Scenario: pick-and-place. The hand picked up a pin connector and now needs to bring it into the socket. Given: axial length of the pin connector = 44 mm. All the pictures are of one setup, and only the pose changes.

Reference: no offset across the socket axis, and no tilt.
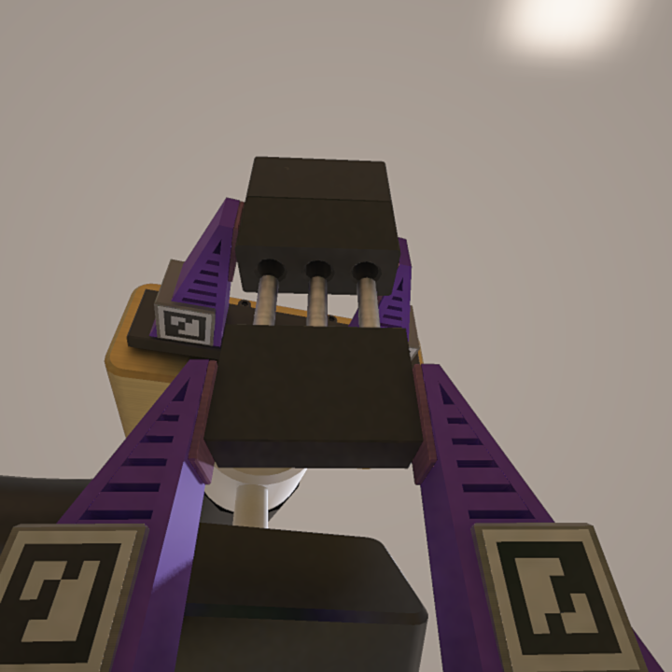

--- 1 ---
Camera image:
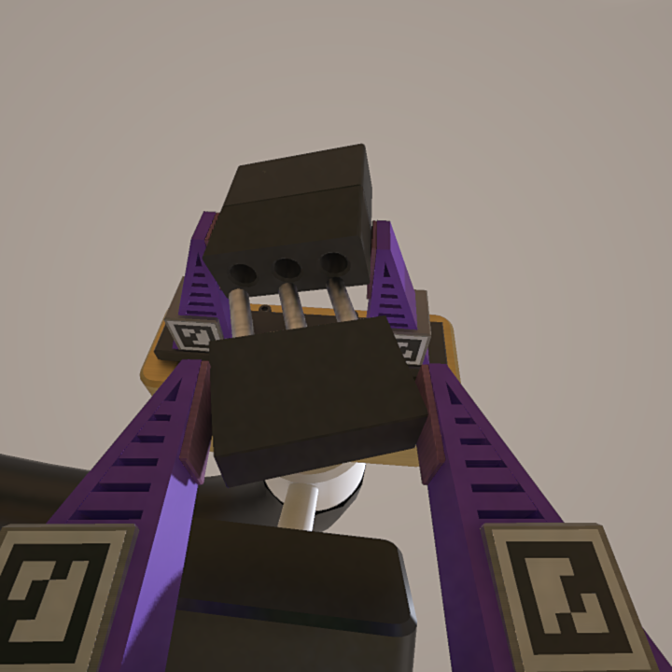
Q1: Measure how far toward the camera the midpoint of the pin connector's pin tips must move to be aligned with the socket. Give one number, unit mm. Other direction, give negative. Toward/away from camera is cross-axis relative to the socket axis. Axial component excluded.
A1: 2

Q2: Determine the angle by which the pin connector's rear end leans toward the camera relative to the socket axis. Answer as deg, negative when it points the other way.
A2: 8

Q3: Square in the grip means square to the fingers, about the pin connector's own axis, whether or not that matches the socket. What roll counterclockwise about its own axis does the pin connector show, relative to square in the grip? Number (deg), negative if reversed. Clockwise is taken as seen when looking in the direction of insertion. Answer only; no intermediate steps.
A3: 0

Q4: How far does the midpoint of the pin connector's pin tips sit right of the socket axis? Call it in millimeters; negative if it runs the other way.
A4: 1
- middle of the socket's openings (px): (287, 270)
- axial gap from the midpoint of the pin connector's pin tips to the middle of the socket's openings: 4 mm

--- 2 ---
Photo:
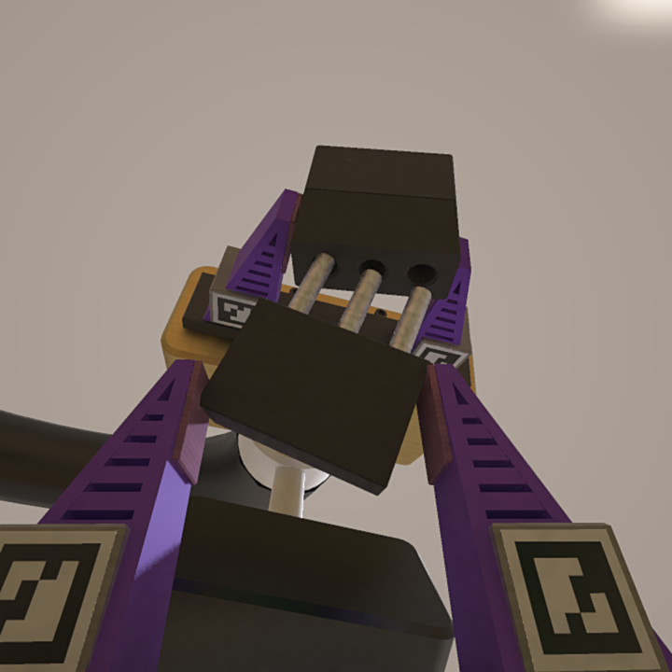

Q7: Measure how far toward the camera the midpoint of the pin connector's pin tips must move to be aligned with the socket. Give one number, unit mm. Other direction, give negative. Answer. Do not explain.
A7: -3

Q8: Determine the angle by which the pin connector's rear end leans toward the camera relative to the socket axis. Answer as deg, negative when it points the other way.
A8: -7

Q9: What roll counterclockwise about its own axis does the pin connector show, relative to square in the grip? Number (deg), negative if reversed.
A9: 2

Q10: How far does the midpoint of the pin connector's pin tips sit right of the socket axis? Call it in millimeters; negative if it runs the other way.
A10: 0
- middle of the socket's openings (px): (372, 271)
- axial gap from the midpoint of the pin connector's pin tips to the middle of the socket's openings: 4 mm

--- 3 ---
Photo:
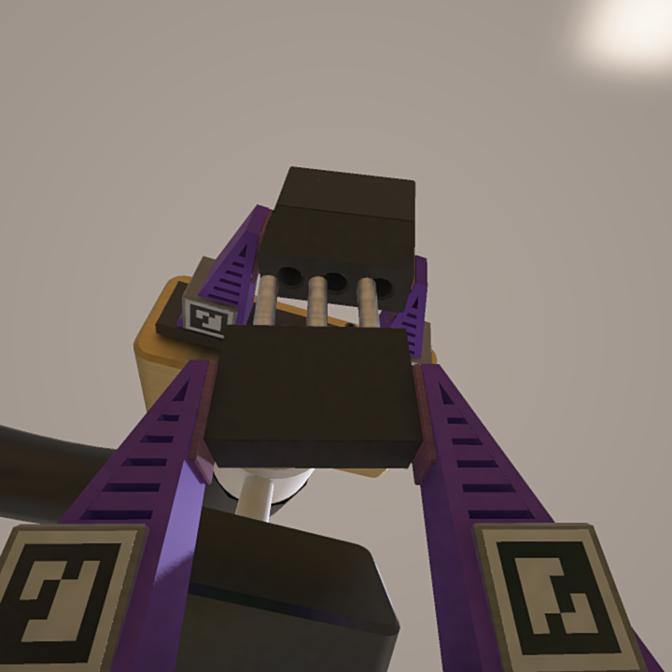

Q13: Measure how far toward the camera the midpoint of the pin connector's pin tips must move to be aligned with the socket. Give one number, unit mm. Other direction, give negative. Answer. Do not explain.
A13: -4

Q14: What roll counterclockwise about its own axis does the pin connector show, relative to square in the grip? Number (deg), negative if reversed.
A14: 0

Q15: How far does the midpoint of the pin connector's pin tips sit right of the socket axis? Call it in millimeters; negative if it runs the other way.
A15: -4
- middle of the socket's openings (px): (334, 283)
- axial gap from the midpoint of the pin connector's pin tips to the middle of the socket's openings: 5 mm

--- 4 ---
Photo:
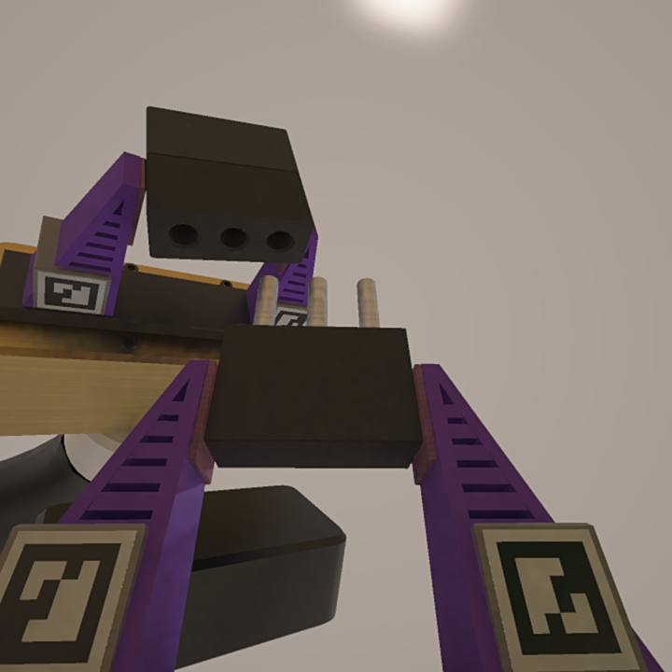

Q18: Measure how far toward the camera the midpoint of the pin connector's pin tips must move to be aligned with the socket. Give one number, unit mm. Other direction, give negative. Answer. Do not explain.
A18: 3

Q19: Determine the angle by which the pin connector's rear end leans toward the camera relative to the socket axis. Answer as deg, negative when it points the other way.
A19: 8

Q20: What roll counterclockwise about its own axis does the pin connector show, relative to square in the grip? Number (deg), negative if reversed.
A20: 0

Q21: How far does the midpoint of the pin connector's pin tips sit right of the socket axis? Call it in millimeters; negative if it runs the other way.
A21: 18
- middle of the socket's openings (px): (233, 239)
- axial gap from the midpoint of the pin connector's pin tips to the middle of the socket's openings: 16 mm

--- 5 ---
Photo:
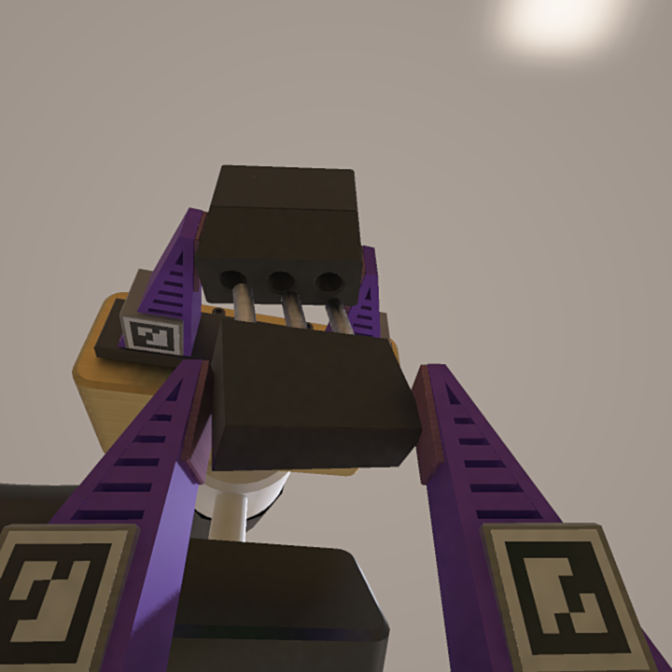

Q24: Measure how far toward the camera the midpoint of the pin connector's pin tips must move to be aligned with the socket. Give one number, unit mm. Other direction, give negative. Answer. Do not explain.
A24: 3

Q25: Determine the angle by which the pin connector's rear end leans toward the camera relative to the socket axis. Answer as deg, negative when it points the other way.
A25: 10

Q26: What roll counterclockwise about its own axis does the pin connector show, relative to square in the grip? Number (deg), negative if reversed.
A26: -18

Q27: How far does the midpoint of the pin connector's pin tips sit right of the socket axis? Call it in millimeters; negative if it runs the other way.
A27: 3
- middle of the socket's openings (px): (281, 283)
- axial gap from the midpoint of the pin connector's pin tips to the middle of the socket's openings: 2 mm

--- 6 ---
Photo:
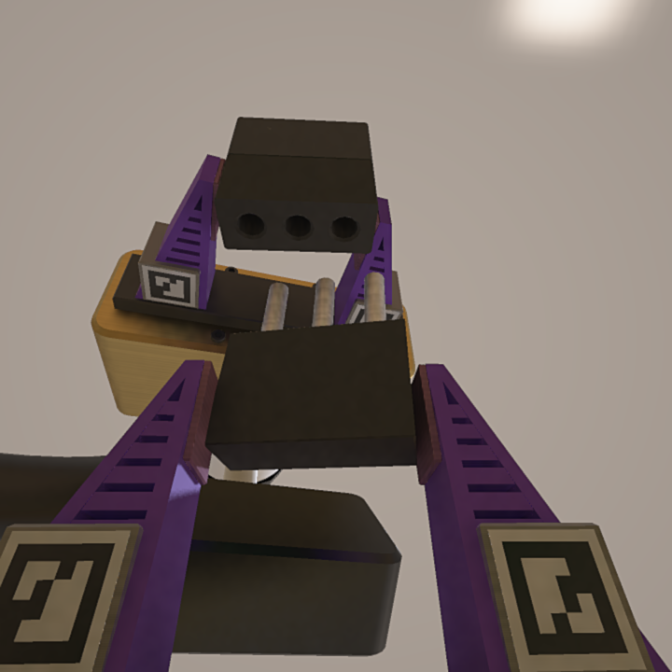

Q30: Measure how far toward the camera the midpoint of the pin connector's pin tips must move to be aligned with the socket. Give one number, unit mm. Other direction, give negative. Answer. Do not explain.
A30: 6

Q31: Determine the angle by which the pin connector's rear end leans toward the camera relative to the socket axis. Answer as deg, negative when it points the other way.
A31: 2

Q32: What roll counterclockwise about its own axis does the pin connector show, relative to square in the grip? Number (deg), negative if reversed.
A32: 13

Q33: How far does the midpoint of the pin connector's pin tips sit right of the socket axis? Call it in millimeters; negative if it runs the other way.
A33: 8
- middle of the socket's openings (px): (297, 228)
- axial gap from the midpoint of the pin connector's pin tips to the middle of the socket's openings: 14 mm
